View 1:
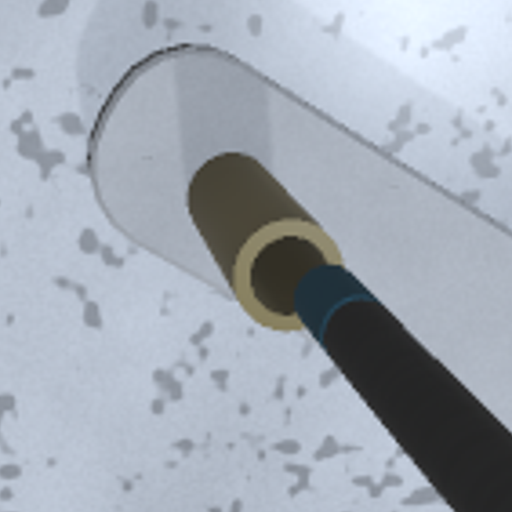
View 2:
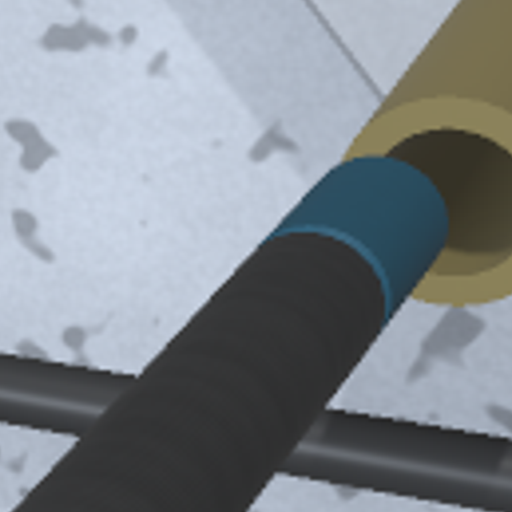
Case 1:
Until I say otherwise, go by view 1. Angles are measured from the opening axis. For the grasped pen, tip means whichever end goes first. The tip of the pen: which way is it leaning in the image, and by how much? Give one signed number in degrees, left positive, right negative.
2°
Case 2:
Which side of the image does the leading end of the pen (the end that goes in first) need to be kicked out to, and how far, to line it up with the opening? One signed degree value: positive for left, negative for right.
-2°
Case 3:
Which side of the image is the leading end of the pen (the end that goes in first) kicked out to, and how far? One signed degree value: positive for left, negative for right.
2°
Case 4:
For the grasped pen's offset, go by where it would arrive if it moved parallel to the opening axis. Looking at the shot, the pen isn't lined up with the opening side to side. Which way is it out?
Right
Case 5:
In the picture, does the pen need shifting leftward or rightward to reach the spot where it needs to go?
It needs shifting leftward.
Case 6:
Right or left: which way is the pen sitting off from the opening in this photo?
right
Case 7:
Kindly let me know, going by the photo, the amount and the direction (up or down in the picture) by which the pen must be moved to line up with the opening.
Up, 1 mm
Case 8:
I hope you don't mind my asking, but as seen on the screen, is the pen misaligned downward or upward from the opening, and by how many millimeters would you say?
Downward, 1 mm
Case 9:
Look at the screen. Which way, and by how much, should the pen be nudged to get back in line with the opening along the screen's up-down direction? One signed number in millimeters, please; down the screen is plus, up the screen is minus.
-1 mm
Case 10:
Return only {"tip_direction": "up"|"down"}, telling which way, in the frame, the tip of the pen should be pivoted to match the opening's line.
{"tip_direction": "down"}
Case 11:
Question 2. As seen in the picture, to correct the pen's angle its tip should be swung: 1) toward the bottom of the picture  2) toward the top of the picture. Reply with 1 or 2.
1
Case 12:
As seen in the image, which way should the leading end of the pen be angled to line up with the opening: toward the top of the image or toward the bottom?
bottom
